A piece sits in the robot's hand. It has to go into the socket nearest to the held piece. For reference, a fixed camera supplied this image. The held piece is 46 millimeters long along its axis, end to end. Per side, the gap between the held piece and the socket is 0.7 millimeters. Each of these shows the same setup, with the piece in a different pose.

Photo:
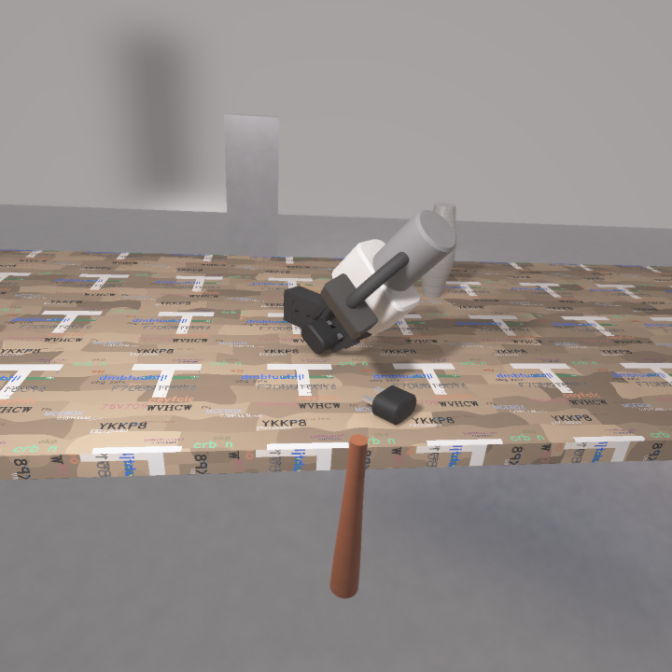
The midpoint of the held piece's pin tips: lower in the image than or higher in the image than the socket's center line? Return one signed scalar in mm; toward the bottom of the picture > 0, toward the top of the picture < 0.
8.8

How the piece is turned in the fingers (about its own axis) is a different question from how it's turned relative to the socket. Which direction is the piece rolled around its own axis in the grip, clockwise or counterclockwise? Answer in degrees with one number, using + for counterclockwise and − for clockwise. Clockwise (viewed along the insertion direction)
9.1

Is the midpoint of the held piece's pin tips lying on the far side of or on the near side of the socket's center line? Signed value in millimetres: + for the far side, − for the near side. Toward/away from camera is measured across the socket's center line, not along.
-13.6

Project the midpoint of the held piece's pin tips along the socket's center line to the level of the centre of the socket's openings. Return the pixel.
(336, 328)

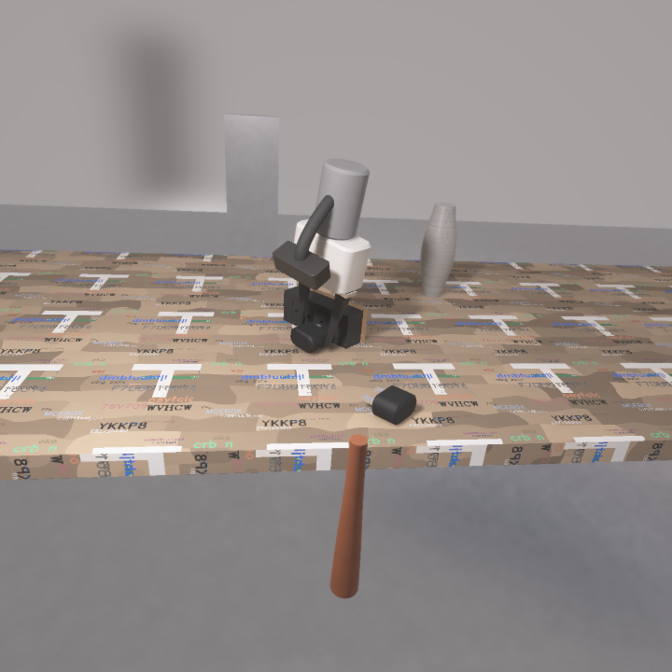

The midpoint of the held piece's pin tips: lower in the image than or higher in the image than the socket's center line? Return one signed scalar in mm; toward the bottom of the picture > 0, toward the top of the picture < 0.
4.5

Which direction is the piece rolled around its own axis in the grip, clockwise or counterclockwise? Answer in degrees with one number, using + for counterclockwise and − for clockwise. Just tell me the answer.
2.7

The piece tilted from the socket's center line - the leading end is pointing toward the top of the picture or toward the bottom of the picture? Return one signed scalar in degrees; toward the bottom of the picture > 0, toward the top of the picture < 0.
-1.9

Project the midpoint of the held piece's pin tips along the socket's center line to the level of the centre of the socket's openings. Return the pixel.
(328, 328)

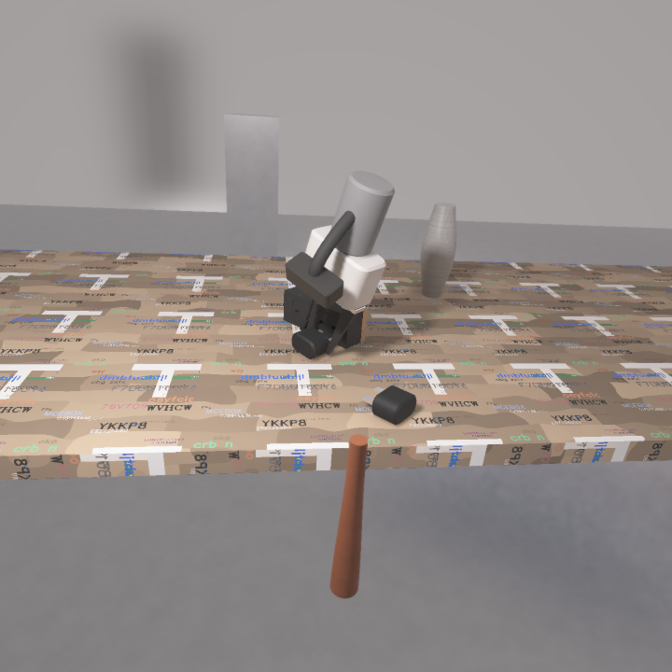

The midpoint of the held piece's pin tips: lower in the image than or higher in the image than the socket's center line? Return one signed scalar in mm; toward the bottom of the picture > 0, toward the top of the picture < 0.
12.6

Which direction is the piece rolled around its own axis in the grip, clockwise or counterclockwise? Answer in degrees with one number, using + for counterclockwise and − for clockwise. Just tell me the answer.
10.5

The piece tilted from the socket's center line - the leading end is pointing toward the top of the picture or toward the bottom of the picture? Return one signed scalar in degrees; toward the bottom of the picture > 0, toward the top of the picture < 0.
0.0

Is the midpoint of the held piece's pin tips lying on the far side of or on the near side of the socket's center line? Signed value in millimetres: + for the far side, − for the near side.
-5.5

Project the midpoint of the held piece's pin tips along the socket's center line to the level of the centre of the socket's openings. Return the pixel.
(334, 333)

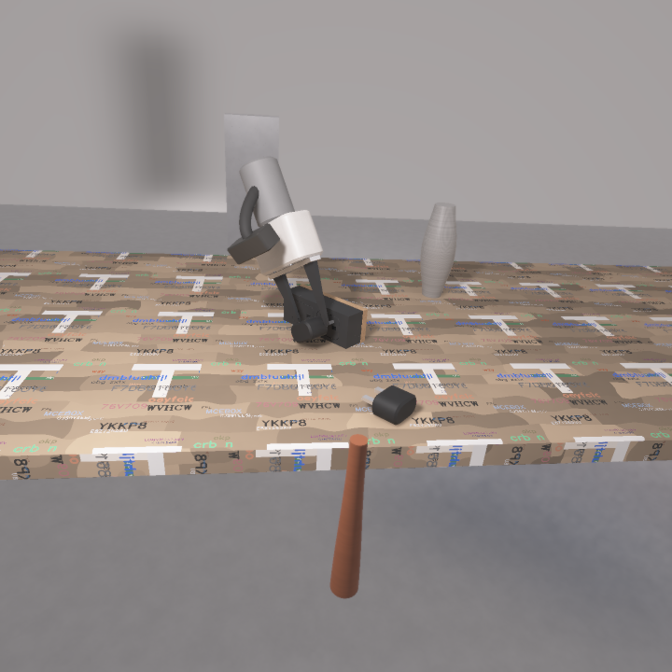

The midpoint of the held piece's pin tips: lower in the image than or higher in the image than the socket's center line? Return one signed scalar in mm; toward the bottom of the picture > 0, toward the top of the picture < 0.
-2.7

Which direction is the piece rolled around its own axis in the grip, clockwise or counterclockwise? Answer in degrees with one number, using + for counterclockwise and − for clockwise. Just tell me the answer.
0.0

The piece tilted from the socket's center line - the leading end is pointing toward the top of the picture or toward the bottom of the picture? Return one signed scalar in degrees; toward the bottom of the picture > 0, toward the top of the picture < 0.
1.7

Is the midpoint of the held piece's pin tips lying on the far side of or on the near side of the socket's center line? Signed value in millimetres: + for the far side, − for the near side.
-1.6

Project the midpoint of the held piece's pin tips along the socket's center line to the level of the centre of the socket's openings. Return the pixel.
(327, 323)
